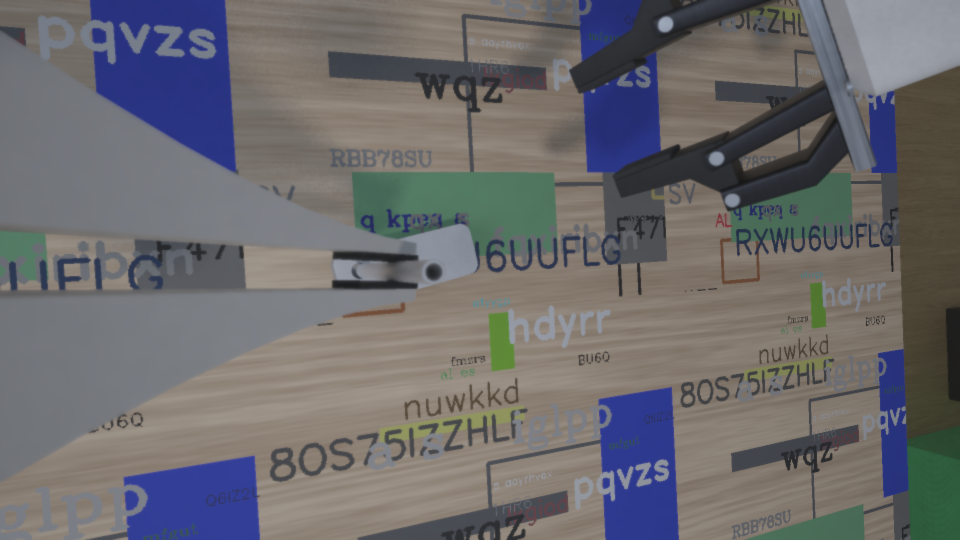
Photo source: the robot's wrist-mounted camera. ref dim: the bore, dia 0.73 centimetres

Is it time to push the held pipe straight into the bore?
Yes. It's lined up and straight, so guide it straight in.
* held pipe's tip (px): [363, 270]
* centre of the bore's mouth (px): [359, 270]
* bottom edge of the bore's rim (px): [359, 278]
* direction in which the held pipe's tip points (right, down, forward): [-0.36, 0.00, 0.93]
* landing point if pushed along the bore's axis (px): [359, 270]
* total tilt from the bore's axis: 0 degrees
